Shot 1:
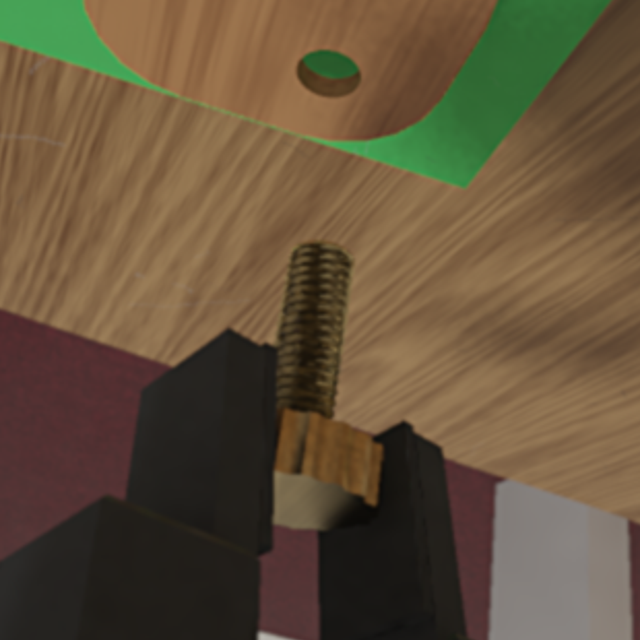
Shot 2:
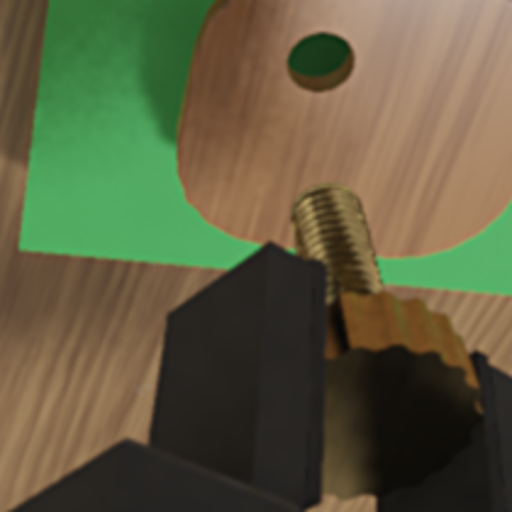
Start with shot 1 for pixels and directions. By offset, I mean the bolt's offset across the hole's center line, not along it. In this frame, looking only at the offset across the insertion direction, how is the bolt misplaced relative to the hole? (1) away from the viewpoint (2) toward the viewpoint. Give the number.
2
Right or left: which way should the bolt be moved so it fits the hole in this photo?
left
